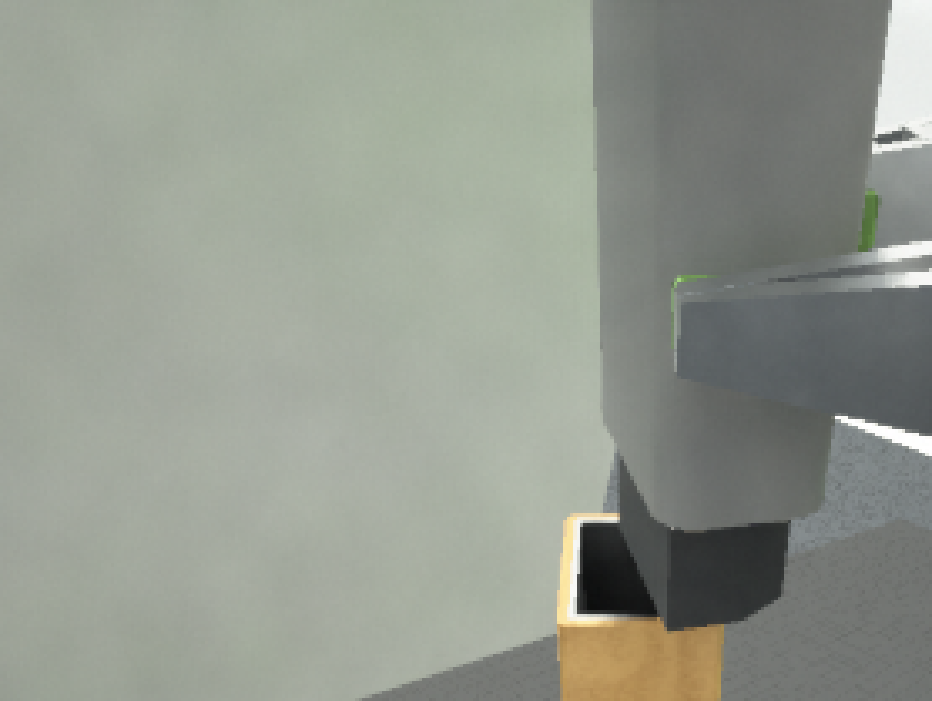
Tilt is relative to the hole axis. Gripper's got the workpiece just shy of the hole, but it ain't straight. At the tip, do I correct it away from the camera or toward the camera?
Toward

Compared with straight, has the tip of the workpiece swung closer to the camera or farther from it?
farther

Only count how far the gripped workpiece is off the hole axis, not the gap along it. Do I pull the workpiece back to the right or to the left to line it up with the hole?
left

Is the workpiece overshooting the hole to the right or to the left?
right

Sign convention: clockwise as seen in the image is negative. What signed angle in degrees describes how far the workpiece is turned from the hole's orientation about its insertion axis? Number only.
13

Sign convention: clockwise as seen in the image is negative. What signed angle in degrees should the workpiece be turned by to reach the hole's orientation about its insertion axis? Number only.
-13

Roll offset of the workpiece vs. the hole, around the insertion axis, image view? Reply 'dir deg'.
ccw 13

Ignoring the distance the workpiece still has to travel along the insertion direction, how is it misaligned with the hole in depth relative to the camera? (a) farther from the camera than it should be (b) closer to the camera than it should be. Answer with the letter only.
b

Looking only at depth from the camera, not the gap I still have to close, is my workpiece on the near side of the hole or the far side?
It's on the near side.
